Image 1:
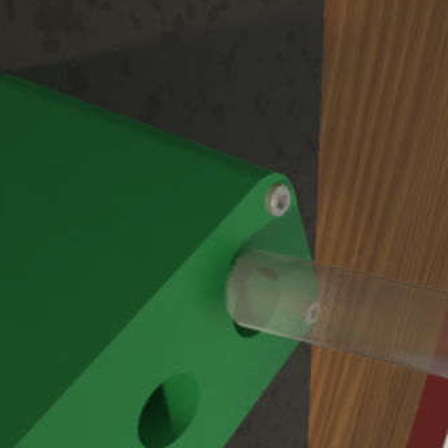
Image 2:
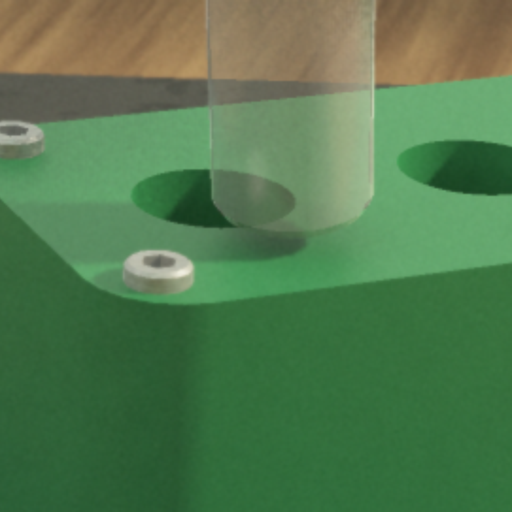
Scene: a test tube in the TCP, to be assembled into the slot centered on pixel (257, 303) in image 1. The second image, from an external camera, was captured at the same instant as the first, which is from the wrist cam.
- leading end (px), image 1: (246, 287)
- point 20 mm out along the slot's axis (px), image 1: (348, 341)
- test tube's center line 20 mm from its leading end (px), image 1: (350, 311)
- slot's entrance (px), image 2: (213, 197)
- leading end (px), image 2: (292, 203)
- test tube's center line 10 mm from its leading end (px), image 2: (291, 94)
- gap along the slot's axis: 2.5 mm
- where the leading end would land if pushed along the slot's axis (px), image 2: (290, 231)
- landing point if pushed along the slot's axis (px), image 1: (234, 282)

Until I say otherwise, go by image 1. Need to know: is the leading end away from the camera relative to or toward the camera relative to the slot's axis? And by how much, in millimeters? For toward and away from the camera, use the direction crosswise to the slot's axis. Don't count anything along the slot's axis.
9.5 mm toward

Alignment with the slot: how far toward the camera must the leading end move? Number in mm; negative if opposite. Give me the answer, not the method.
-9.5

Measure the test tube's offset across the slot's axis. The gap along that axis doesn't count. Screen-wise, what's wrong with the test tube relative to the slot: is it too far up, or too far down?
It's too far up on the screen.

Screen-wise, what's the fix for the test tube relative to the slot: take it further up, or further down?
Take it further down on the screen.

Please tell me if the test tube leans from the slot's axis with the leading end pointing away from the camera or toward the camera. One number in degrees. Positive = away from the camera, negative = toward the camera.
1.2

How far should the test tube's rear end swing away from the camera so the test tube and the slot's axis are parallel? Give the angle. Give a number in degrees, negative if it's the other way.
1.2
